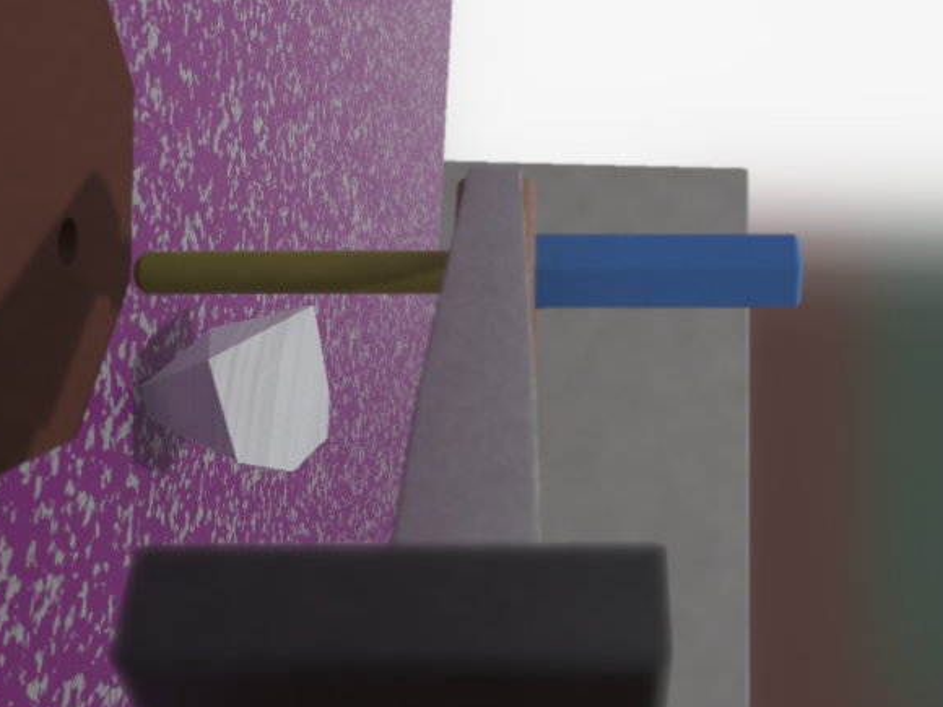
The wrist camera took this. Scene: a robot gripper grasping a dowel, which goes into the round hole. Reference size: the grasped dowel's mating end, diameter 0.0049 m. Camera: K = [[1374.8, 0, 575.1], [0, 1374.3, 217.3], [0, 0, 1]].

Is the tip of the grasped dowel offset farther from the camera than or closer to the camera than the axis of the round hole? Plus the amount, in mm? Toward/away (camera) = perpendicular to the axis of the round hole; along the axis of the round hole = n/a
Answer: farther, 3.2 mm

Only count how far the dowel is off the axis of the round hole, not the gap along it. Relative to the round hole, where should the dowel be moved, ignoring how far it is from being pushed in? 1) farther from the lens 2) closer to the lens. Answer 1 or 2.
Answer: 2

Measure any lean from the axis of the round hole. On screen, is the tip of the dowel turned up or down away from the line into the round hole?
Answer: down

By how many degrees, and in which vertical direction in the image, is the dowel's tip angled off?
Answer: 2° down

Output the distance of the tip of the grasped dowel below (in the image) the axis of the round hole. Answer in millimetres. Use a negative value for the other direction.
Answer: +3.2

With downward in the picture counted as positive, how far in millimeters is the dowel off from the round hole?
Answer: +3.2 mm

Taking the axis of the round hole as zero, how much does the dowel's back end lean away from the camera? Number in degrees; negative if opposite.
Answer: +2

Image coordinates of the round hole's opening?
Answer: [68, 241]

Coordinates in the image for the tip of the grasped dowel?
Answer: [137, 272]

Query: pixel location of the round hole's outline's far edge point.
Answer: [77, 242]

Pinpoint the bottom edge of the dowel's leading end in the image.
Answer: [137, 286]

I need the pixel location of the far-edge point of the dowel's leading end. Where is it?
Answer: [142, 272]

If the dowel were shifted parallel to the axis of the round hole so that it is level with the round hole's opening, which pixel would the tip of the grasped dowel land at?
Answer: [78, 271]
